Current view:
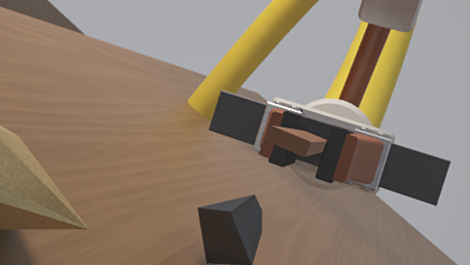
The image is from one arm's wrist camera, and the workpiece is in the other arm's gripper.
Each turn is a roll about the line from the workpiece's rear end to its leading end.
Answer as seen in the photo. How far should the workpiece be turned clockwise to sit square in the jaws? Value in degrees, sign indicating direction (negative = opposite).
-5
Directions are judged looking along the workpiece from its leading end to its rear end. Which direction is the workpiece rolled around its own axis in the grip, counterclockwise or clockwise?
Clockwise
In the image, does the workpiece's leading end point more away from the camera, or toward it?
Toward
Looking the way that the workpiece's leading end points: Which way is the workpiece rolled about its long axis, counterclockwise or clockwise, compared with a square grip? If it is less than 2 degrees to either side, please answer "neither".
Counterclockwise
